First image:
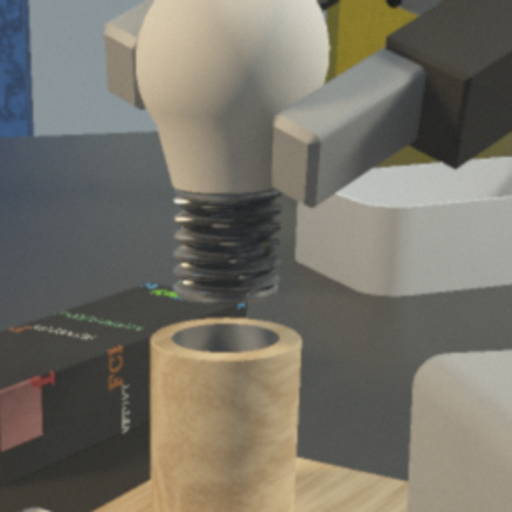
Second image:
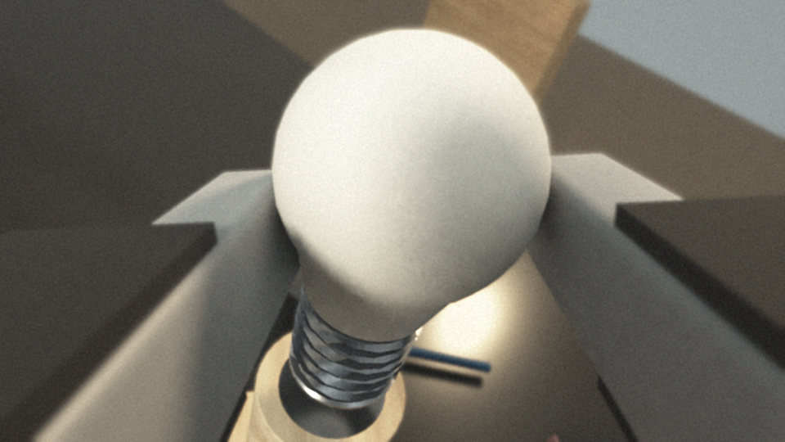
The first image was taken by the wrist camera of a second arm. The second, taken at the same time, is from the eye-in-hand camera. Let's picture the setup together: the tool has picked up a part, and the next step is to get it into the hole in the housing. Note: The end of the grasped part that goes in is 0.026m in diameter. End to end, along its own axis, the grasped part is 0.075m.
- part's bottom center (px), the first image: [225, 292]
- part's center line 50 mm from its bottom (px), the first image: [230, 76]
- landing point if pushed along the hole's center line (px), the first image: [224, 337]
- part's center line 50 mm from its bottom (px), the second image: [403, 191]
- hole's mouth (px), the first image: [225, 337]
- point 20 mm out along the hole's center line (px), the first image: [227, 257]
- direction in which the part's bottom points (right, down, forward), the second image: [-0.26, 0.73, 0.63]
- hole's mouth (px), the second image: [333, 385]
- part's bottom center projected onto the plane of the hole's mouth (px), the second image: [334, 385]
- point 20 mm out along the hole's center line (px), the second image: [350, 336]
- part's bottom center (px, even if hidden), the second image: [343, 359]
